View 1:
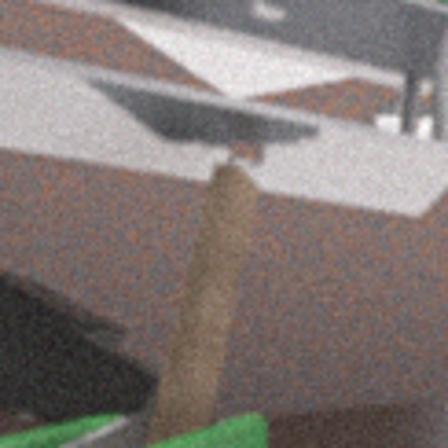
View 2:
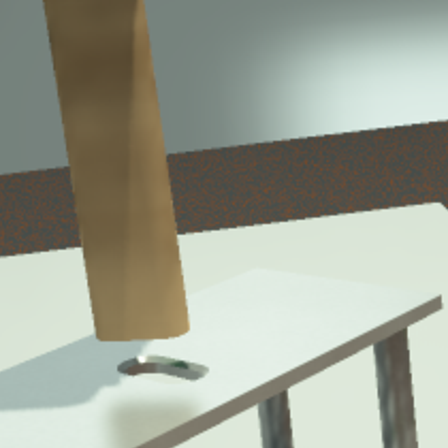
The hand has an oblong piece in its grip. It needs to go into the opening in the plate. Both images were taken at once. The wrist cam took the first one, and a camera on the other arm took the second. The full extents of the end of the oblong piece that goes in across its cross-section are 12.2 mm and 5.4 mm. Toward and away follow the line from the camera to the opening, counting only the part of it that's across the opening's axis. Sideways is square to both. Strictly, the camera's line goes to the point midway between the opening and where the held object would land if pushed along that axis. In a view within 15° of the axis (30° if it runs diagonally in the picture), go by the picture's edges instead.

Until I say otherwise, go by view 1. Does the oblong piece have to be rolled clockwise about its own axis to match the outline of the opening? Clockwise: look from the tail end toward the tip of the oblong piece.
yes
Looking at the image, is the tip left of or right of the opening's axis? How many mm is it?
left, 1 mm
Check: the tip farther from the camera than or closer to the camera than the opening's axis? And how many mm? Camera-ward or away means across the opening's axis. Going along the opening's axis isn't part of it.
closer, 2 mm
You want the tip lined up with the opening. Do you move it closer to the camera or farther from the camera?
farther
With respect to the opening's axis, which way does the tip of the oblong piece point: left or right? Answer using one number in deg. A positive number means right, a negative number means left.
3
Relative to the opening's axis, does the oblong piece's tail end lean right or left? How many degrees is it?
left, 3°
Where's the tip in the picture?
[236, 176]
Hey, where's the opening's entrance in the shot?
[245, 157]
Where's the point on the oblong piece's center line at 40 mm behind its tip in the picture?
[189, 388]
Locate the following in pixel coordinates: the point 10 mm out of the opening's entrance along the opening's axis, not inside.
[237, 204]
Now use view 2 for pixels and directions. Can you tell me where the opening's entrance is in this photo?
[162, 369]
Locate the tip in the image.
[142, 332]
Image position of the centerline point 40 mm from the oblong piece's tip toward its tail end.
[96, 20]
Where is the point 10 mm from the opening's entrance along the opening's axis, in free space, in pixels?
[152, 293]
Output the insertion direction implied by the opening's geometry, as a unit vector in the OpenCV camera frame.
[0.11, 0.98, 0.16]
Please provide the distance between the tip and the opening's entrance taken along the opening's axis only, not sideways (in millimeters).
5 mm
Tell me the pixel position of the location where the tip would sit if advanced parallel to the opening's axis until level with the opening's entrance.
[147, 369]
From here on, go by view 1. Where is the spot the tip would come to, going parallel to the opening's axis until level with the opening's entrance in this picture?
[240, 153]
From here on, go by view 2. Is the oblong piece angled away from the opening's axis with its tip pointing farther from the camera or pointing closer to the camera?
farther
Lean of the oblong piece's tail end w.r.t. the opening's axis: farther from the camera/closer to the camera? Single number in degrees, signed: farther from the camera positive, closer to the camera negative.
-3
